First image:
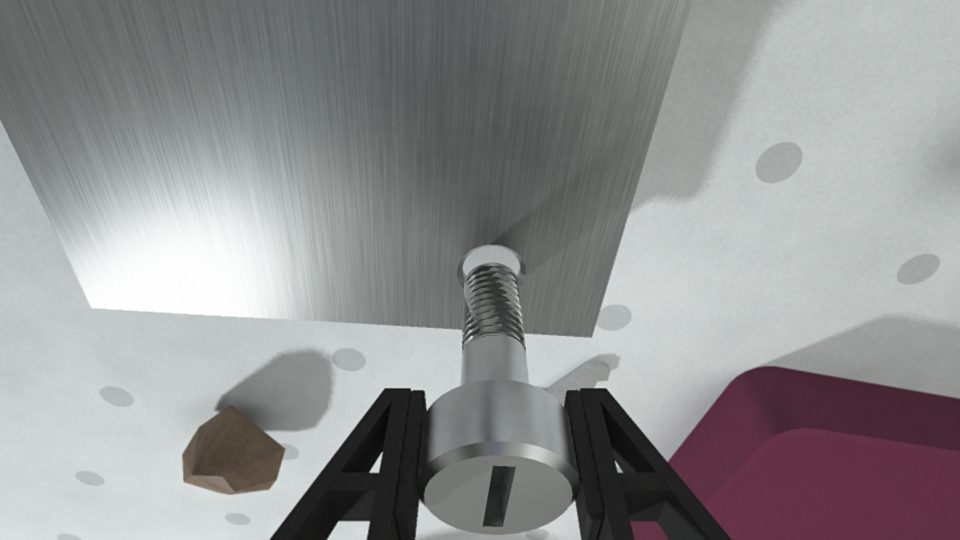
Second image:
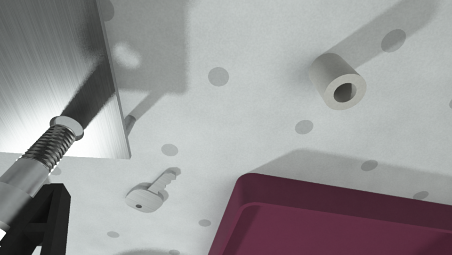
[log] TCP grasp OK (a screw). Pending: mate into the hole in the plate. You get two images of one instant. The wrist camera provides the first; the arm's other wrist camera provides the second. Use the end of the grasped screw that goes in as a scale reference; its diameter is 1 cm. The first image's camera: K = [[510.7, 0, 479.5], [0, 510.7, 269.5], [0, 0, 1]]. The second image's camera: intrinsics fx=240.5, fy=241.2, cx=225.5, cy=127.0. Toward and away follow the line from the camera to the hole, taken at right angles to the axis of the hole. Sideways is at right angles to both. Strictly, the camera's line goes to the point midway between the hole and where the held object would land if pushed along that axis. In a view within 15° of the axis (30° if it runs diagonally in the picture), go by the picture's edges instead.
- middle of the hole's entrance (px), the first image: (491,273)
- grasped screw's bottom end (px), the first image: (491,283)
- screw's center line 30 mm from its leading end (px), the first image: (495,425)
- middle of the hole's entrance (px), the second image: (67,129)
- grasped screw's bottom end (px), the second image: (63,133)
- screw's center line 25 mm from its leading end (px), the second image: (16,186)
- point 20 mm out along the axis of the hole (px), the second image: (34,166)
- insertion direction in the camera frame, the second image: [0.00, -0.60, 0.80]
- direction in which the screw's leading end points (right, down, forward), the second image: [0.00, -0.60, 0.80]
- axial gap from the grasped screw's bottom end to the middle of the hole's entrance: 2.9 mm
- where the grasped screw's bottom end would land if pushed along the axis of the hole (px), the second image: (67,129)
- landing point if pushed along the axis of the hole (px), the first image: (491,273)
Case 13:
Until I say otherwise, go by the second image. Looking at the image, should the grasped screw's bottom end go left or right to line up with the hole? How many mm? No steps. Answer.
left, 0.1 mm
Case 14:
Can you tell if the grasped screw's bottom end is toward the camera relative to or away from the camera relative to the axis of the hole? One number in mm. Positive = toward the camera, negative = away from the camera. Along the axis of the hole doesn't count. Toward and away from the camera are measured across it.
-0.1
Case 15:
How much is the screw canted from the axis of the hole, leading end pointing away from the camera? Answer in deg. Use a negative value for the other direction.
0.1
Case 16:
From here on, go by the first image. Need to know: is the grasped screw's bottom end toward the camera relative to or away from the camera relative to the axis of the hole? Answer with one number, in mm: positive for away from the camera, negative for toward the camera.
0.1
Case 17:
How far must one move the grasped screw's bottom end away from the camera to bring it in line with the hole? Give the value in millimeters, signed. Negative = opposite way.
-0.1
